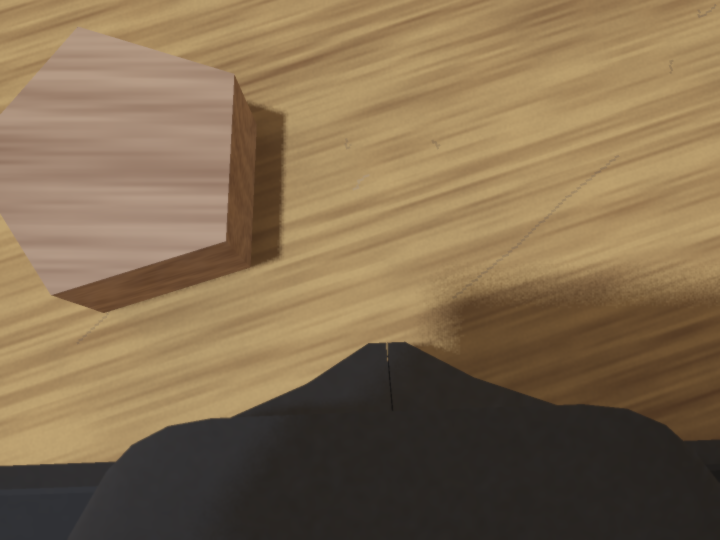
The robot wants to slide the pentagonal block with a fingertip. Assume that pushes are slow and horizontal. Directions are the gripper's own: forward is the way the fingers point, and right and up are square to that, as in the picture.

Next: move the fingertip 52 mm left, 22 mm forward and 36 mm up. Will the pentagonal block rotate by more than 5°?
No.

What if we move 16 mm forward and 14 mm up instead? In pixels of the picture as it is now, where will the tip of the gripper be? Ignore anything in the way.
(382, 266)
